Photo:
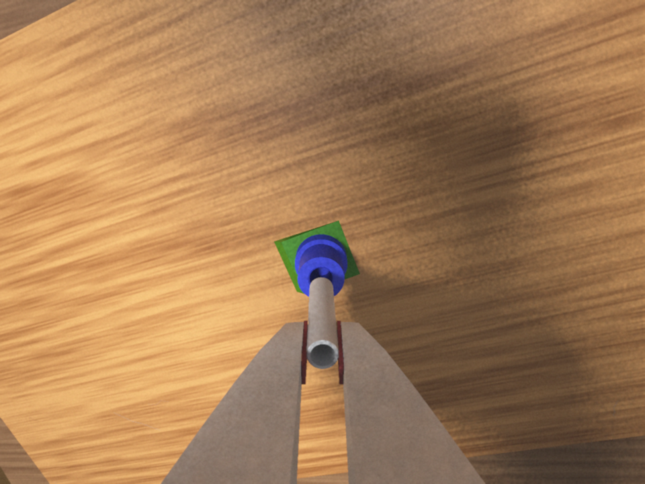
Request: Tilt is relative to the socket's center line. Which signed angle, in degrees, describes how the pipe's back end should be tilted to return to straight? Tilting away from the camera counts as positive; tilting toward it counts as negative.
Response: +3°
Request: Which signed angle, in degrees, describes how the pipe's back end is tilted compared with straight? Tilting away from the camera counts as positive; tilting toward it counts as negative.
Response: -3°
